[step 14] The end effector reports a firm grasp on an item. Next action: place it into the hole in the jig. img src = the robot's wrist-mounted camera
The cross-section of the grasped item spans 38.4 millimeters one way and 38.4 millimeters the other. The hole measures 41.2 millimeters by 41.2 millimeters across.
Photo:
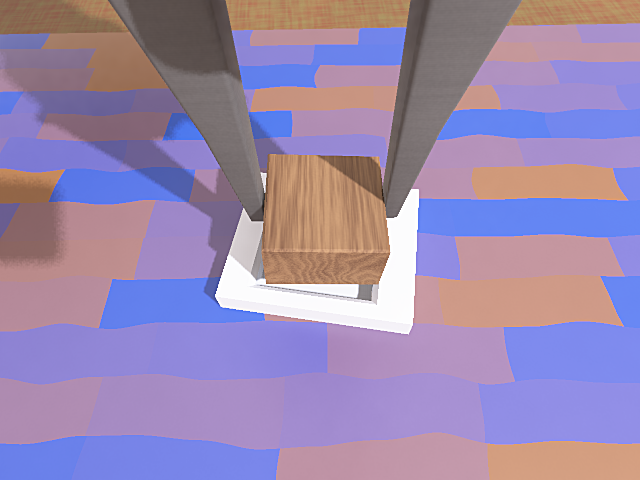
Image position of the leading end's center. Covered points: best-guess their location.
(321, 237)

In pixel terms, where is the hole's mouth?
(321, 240)

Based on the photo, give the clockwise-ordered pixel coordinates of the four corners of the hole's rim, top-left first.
(278, 190), (381, 202), (371, 298), (253, 282)

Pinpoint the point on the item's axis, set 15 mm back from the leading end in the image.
(323, 214)

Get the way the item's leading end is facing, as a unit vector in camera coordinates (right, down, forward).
[-0.05, 0.52, 0.85]

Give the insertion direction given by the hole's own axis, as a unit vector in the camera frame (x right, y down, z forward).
[0.02, 0.53, 0.85]

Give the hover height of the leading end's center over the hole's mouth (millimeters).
2

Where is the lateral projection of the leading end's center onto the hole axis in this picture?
(321, 237)

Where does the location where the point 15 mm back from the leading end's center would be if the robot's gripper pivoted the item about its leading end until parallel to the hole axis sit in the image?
(320, 213)

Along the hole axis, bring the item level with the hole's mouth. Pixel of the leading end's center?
(321, 240)

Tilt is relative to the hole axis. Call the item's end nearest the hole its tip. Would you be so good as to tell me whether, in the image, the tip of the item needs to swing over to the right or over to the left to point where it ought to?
It needs to swing 4° over to the right.

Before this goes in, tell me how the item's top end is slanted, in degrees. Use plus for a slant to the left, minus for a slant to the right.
-4°

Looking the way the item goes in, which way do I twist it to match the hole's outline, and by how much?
Clockwise, 10°

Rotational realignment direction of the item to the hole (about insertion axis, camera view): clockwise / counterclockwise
clockwise

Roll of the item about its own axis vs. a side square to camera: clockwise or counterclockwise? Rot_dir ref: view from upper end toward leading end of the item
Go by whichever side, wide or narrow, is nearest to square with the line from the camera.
counterclockwise

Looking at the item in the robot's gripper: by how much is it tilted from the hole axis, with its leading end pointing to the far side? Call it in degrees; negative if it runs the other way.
1

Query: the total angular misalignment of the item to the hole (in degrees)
4
